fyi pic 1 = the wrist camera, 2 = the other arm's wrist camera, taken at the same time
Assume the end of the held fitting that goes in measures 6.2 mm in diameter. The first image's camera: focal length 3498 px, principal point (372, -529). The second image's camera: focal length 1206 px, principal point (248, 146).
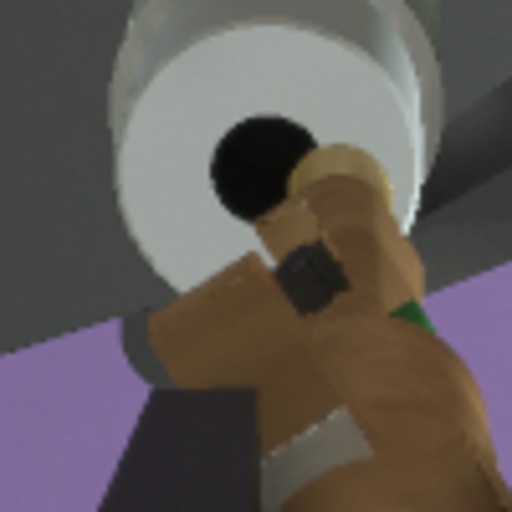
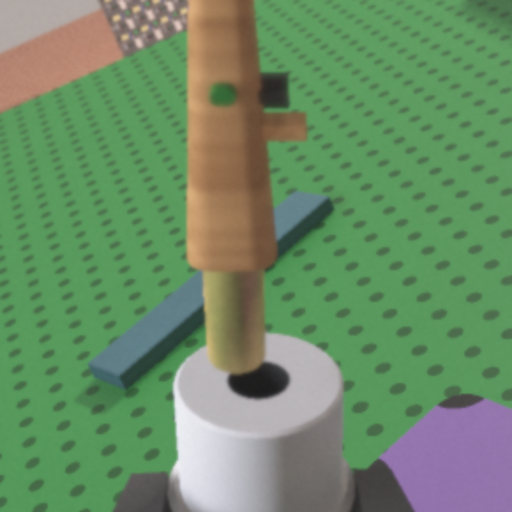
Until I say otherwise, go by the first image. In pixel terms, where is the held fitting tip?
(339, 193)

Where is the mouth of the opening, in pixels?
(267, 171)

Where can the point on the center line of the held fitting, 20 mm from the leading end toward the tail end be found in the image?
(350, 290)

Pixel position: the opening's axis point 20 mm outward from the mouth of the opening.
(254, 271)

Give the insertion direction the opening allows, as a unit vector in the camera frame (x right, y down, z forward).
[0.01, -0.08, 1.00]

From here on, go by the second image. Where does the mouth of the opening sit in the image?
(258, 379)

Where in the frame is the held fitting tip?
(236, 355)

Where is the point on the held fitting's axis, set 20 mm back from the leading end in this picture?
(229, 194)

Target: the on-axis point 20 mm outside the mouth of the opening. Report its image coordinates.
(254, 223)

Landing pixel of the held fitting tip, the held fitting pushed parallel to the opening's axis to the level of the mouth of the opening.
(238, 402)

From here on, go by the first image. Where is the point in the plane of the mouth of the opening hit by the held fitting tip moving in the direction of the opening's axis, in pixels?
(340, 165)

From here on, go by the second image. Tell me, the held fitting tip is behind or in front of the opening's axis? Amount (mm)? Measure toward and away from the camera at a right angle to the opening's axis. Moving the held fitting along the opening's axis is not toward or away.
3.8 mm in front

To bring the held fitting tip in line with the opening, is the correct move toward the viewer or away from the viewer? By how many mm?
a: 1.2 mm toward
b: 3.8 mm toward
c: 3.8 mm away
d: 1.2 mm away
c

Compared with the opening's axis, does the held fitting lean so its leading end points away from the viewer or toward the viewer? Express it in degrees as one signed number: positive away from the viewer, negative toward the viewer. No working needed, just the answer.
3

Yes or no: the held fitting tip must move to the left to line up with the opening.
No
